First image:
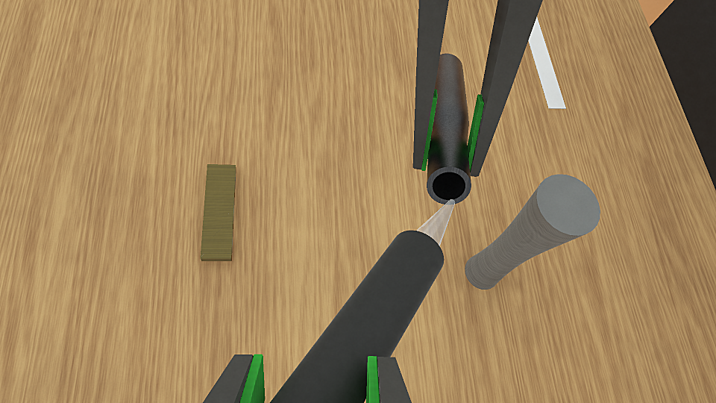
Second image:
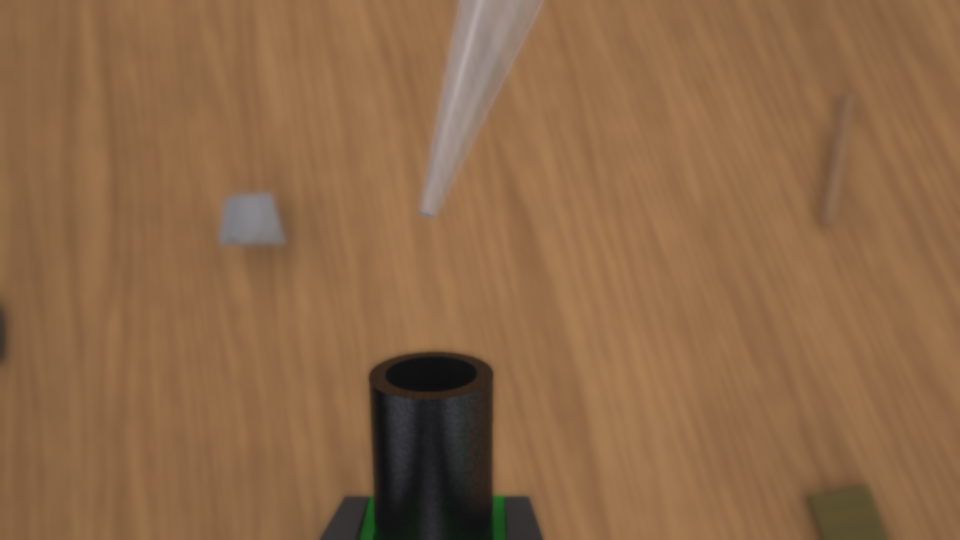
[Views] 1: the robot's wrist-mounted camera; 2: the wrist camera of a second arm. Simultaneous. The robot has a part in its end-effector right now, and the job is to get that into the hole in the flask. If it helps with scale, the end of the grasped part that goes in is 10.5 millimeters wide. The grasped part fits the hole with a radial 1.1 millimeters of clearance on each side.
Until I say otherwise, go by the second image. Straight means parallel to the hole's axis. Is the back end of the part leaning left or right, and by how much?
Right, 19.4°

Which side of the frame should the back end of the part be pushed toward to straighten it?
Left

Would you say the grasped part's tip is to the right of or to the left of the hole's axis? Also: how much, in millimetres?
Left, 0.1 mm

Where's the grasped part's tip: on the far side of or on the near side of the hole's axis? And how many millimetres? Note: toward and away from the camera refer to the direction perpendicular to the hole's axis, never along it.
Near side, 7.4 mm

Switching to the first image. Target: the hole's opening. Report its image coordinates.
(448, 186)

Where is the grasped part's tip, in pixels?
(452, 201)

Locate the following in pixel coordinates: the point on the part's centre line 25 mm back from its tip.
(426, 240)

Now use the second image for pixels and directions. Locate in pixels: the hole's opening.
(431, 373)

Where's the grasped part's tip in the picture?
(427, 214)

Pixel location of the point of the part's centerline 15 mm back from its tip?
(469, 91)

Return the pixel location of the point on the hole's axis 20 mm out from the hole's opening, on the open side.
(428, 228)

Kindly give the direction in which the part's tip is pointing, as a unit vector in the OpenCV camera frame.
[-0.33, 0.92, 0.21]

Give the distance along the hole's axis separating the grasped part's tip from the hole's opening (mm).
23.0 mm

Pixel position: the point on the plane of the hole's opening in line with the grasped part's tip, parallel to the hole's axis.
(430, 395)

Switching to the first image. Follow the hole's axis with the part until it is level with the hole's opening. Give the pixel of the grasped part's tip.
(450, 169)

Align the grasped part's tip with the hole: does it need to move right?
No
